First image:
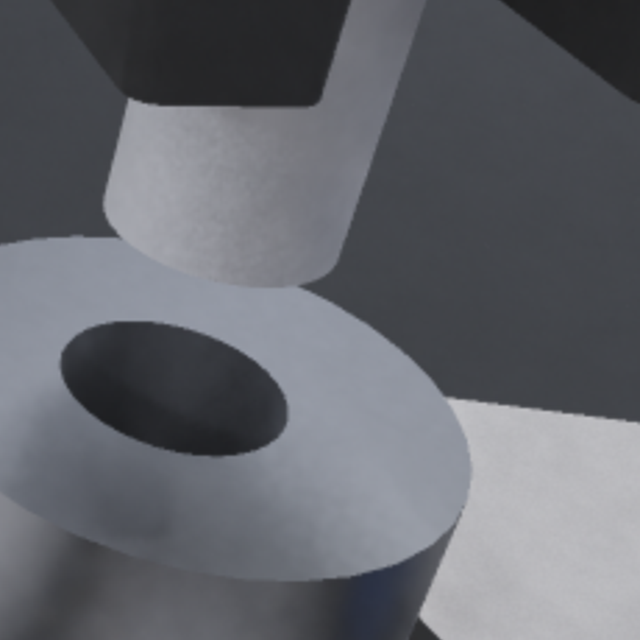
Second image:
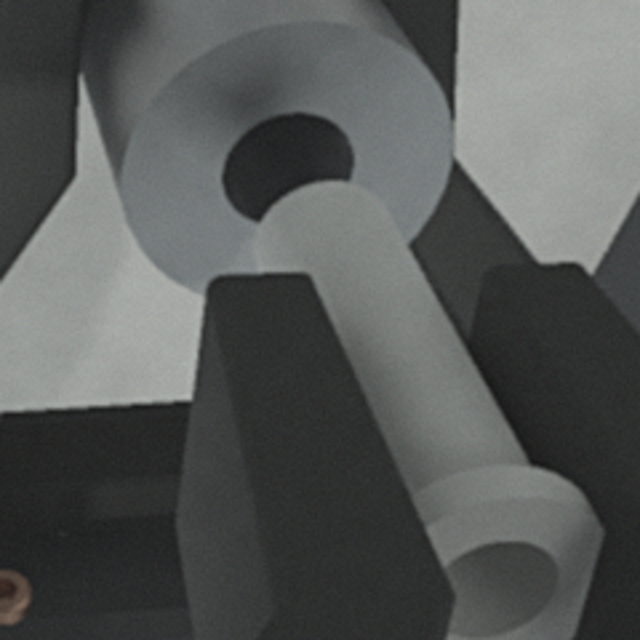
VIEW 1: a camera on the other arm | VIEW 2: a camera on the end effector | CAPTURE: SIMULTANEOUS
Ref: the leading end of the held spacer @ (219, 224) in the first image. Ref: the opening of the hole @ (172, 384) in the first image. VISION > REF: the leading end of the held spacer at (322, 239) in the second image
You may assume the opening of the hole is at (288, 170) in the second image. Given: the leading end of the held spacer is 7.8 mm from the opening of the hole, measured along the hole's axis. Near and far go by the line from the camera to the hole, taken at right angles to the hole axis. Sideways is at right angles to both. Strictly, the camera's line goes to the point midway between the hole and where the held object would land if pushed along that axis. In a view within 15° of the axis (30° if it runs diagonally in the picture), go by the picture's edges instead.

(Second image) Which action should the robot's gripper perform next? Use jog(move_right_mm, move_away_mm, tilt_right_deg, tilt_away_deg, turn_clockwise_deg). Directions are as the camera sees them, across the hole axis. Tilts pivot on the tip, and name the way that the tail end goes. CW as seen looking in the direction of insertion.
jog(0.0, 0.0, 0, 0, 0)
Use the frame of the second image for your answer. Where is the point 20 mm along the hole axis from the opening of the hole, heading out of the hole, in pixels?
(385, 369)
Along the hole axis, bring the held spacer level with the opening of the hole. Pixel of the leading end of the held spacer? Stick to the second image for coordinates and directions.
(288, 170)
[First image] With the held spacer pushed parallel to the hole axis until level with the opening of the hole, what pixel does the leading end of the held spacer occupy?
(172, 384)
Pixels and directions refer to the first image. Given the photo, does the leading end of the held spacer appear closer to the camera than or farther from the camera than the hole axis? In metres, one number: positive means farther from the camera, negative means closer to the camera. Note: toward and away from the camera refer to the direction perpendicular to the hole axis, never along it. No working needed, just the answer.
0.0000
